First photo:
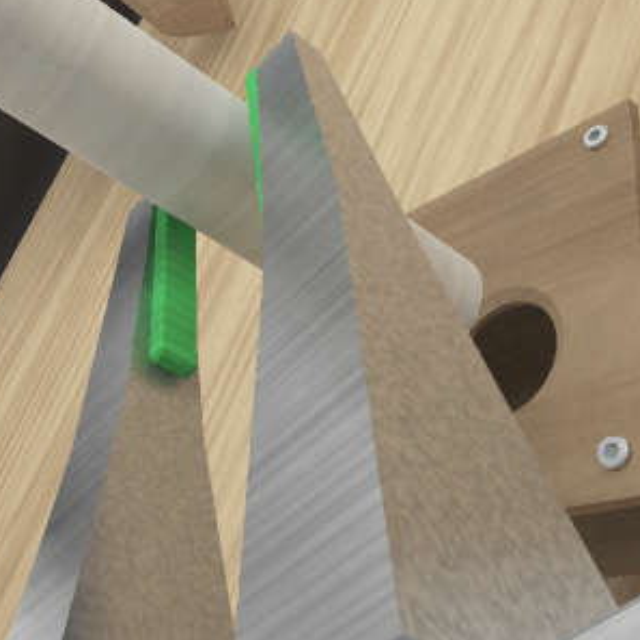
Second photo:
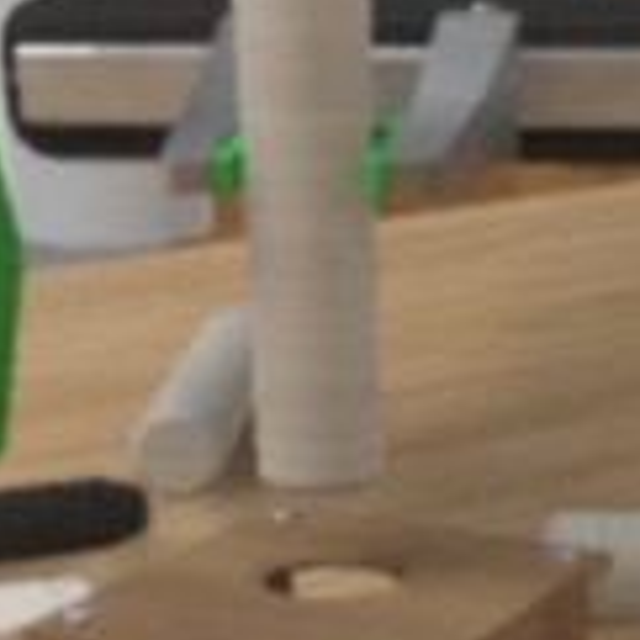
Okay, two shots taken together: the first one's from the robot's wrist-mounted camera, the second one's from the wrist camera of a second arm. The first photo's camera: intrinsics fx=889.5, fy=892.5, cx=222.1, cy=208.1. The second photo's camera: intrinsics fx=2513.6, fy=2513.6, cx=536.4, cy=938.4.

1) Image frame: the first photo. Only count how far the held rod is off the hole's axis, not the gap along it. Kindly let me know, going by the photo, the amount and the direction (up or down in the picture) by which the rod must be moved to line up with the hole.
Down, 1 mm
